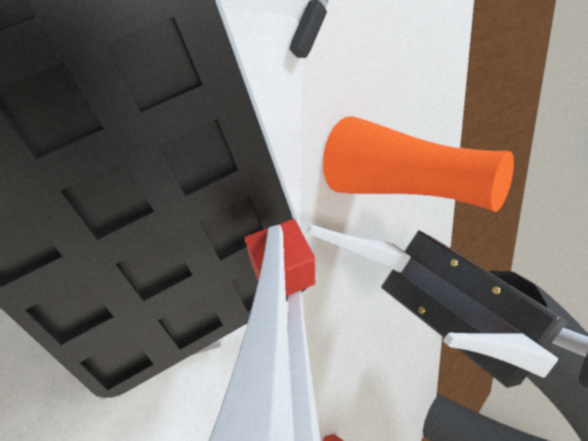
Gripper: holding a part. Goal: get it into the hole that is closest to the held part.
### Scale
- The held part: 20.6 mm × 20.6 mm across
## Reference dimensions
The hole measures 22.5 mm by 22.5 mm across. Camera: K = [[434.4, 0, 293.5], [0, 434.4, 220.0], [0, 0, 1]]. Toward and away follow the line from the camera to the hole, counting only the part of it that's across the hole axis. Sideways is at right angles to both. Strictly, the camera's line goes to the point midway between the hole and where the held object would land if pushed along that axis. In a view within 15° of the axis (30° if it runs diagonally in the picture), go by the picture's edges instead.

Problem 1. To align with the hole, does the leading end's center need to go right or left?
Left
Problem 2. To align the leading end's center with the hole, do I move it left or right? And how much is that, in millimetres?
Left, 9.8 mm
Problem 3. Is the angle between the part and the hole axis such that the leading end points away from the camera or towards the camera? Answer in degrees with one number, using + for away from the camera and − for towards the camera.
-18
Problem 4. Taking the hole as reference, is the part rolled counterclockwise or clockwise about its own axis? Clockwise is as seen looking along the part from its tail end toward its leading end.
Clockwise
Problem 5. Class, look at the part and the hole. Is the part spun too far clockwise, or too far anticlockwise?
clockwise
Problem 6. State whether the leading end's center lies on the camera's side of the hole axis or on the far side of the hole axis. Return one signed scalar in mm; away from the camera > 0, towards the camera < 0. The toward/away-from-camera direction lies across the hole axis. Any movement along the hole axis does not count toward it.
+4.8
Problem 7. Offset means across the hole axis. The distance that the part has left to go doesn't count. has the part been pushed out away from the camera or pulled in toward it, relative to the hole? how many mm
pushed out away from the camera, 4.8 mm
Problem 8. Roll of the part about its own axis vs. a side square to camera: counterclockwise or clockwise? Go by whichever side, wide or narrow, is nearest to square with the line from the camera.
Clockwise
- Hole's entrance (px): (234, 229)
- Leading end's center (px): (272, 241)
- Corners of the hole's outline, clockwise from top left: (199, 221), (249, 196), (266, 236), (220, 261)
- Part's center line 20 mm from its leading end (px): (291, 282)
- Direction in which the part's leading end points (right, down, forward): [-0.39, -0.74, 0.55]
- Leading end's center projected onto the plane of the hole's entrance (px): (259, 223)
